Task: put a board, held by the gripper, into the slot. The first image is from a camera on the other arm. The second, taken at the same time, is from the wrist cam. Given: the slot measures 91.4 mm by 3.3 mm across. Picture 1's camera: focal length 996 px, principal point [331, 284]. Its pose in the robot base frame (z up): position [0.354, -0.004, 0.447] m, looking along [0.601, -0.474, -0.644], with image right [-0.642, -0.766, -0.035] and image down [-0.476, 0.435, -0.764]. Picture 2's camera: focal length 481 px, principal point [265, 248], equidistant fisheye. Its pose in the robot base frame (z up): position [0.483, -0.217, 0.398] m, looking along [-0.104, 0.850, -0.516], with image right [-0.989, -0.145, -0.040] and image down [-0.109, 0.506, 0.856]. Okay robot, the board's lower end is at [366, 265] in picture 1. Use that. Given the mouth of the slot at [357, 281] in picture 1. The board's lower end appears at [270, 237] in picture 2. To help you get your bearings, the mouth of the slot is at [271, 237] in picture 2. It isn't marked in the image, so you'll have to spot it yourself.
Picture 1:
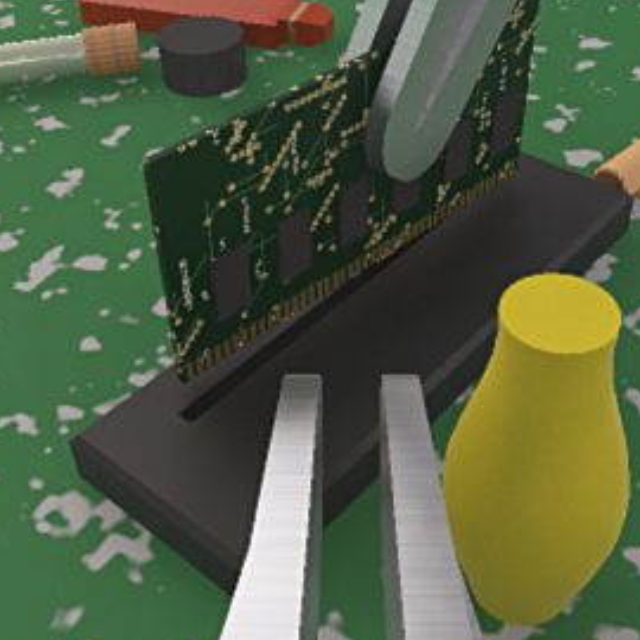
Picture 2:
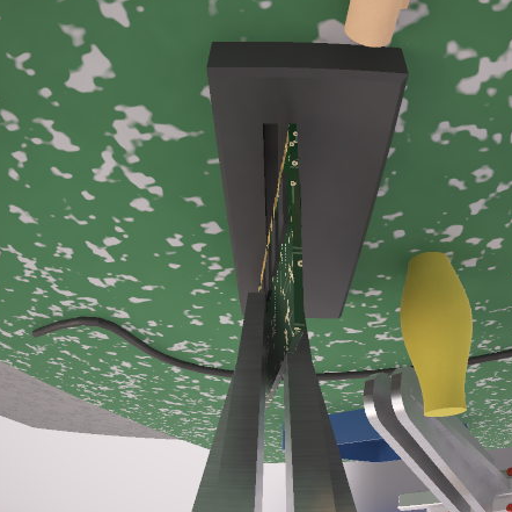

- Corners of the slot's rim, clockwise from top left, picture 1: [180, 412], [481, 175], [494, 180], [193, 421]
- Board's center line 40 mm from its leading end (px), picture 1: [369, 83]
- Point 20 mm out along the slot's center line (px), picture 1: [355, 196]
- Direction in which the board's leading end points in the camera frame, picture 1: [0.01, 0.75, 0.66]
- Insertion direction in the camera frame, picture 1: [0.04, 0.76, 0.64]
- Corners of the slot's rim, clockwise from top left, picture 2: [262, 125], [278, 125], [277, 302], [268, 302]
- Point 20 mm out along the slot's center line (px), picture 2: [269, 300]
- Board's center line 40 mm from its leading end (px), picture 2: [270, 374]
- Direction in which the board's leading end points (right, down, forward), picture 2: [0.01, -0.86, 0.52]
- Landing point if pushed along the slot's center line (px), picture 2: [271, 231]
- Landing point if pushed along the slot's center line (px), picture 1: [366, 272]
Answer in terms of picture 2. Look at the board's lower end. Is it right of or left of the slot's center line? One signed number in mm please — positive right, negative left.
-0.3
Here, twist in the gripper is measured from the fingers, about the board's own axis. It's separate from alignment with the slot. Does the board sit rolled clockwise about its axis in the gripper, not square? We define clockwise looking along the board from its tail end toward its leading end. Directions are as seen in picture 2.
Yes
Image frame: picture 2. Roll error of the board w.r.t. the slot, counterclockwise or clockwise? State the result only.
Clockwise
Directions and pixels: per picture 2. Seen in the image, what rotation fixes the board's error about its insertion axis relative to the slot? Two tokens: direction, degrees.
anticlockwise 6
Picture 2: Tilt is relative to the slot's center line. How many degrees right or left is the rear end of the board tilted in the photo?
2° right.
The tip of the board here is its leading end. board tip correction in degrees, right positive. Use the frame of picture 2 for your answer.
2
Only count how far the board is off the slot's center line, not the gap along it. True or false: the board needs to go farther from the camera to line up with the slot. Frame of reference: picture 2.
True
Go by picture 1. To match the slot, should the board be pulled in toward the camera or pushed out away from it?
Pulled in
